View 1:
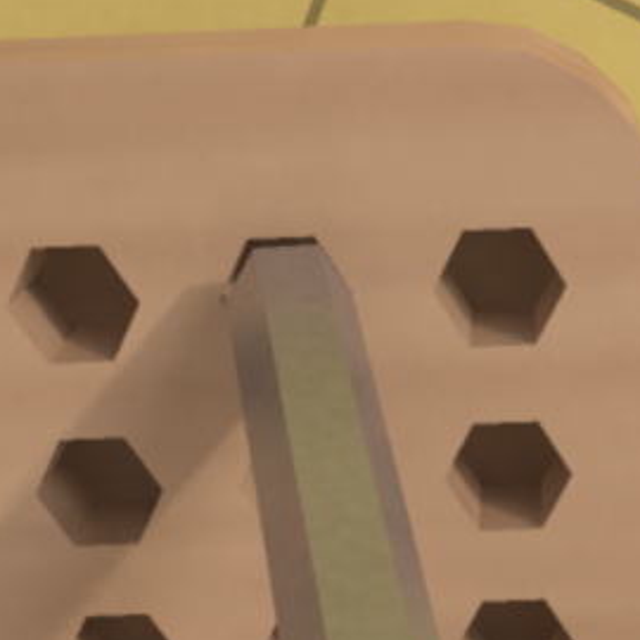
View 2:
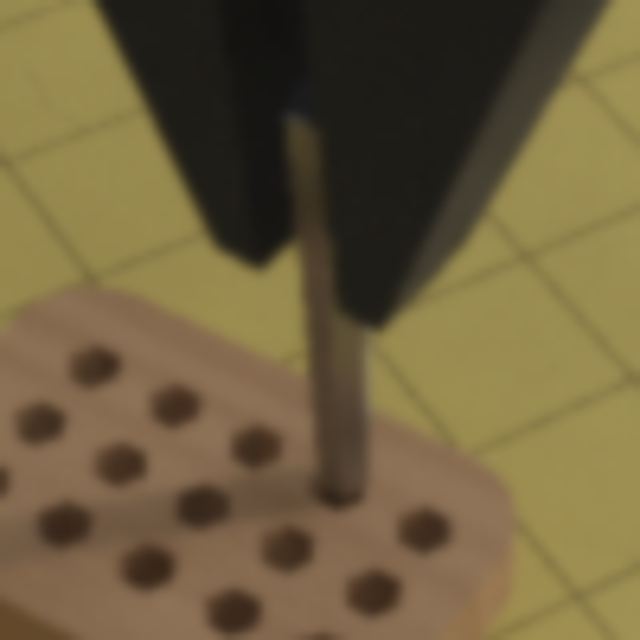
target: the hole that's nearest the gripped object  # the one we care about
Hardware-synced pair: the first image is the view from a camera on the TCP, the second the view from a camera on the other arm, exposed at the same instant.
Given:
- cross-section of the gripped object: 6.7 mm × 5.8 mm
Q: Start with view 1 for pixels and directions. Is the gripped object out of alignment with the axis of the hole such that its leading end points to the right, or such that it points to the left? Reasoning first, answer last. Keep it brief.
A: Leading end at x=288, y=293
20 mm back along its center line: x=332, y=505
If it were straight, that would be at x=242, y=400
The difference has a component of 81.1 px to the right
At about 22.21 px/mm, that's 81.1 / 22.21 = 3.7 mm
Its back end leans asin(3.7 / 20) = 11° that way, so its leading end points to the left
Final answer: left
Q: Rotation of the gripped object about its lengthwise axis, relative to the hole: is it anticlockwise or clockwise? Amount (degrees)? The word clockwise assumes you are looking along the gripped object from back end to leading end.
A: 2° clockwise
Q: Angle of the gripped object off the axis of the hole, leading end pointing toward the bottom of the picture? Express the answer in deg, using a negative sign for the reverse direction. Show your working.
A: Leading end at x=288, y=293
20 mm back along its center line: x=332, y=505
If it were straight, that would be at x=242, y=400
The difference has a component of 111.9 px toward the bottom of the picture
At about 21.51 px/mm, that's 111.9 / 21.51 = 5.2 mm
Its back end leans asin(5.2 / 20) = 15° that way, so its leading end points toward the top of the picture
Final answer: -15
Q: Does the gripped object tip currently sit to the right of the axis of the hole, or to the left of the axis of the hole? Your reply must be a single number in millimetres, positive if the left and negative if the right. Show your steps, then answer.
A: Leading end at x=288, y=293, hole at x=286, y=296
Gap along the axis ≈ 2.4 mm
Pushed straight in, it lands at x=292, y=283
Its miss has a component of 7.5 px to the right
Scale that way ≈ 18.5 px/mm
Offset = 7.5 / 18.5 = 0.4 mm
Final answer: -0.4
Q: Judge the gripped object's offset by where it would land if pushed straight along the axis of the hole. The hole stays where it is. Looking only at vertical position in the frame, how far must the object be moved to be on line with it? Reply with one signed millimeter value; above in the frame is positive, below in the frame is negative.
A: -0.7 mm
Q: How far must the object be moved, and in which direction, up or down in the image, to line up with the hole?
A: 0.7 mm down
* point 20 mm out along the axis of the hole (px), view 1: x=241, y=401
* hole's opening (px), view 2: x=338, y=488
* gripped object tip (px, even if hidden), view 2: x=344, y=472
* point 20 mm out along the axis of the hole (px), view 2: x=334, y=369
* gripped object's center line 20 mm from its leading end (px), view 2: x=340, y=401
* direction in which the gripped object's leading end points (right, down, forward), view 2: [-0.04, 0.31, 0.95]
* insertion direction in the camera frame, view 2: [-0.03, 0.60, 0.80]
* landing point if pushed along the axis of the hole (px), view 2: x=345, y=485
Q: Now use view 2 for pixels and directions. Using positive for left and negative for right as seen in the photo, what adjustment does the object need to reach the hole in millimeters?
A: +0.8 mm
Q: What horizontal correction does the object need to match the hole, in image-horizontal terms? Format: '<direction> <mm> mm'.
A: left 0.8 mm
